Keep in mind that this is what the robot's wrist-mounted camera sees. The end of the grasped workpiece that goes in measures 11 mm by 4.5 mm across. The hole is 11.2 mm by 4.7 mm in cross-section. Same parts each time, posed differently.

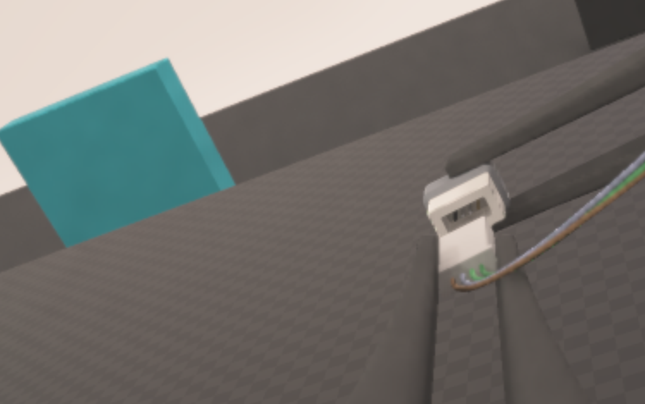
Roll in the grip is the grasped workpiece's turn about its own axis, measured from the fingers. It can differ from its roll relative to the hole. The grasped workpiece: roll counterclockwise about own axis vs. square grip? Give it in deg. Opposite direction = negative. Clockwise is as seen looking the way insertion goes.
27
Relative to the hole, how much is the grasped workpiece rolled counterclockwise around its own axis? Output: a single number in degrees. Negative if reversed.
0
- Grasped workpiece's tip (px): (466, 235)

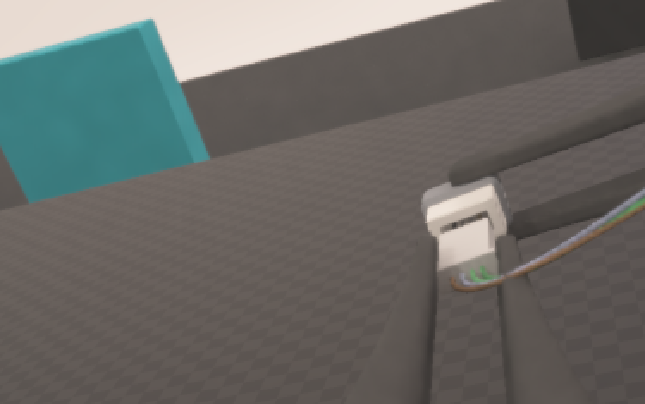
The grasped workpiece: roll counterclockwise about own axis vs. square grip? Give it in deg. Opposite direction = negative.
20
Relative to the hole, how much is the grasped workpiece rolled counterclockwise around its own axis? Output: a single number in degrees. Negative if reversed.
0
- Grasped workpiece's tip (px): (467, 235)

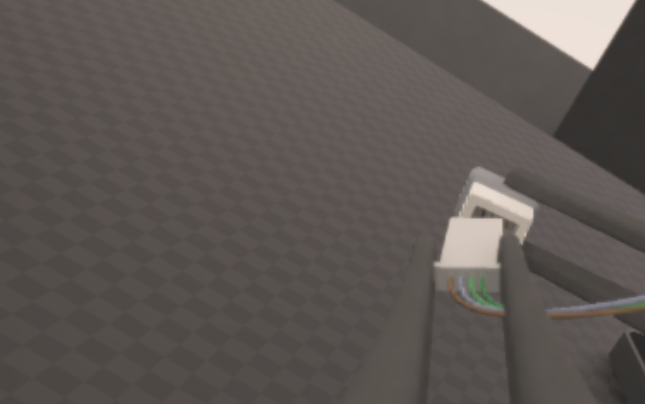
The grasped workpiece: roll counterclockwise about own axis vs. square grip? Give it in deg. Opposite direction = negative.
1
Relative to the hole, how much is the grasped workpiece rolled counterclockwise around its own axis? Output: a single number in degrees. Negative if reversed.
24
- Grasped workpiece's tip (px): (476, 227)

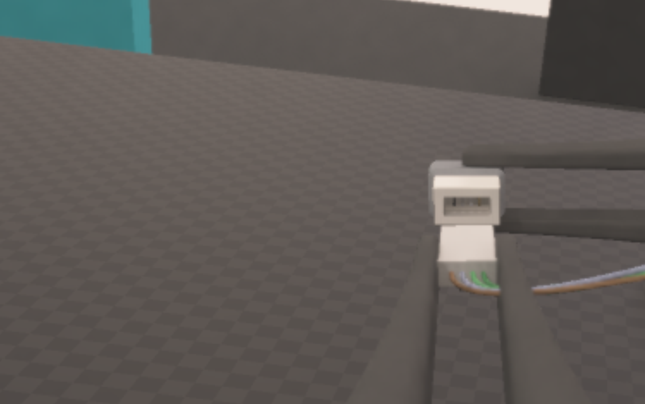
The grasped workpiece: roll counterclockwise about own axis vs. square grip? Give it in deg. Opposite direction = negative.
0
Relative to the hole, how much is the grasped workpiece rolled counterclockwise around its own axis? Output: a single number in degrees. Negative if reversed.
0
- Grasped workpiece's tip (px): (467, 235)

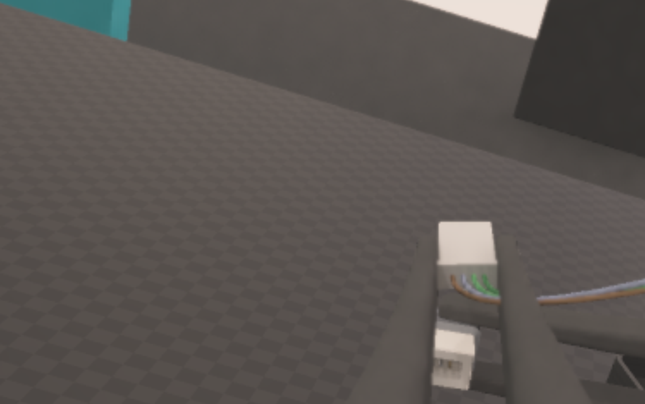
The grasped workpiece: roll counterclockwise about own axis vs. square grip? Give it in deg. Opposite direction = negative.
0
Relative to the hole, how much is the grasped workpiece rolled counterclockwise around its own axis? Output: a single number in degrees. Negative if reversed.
10
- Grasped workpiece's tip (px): (464, 231)
